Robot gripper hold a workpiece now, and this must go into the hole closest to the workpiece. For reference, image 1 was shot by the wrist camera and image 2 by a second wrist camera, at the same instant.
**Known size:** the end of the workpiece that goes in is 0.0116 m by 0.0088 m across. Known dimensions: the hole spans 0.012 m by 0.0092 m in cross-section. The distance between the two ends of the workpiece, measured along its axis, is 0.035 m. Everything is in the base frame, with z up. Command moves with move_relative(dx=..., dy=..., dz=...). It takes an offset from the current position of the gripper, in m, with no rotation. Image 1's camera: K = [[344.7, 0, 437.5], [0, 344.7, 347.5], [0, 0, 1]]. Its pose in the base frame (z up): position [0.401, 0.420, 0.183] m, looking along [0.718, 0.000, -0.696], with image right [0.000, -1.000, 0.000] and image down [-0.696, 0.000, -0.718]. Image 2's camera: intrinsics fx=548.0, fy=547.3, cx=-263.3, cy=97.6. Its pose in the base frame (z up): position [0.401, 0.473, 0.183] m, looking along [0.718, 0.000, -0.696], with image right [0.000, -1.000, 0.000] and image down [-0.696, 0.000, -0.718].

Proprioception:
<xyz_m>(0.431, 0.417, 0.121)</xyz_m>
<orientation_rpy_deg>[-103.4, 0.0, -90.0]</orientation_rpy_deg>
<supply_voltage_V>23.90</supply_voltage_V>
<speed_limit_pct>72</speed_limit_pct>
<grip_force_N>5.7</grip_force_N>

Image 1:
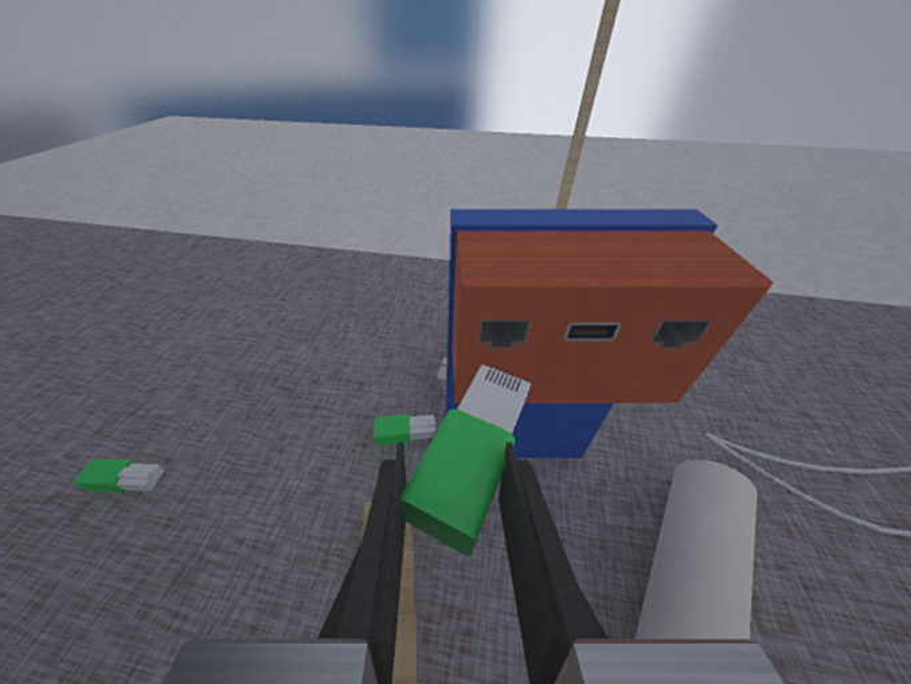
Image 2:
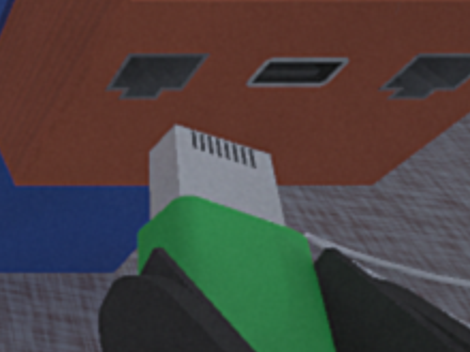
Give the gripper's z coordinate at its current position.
0.121

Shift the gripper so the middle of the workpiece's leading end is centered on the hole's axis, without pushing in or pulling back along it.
move_relative(dx=0.000, dy=-0.002, dz=0.000)
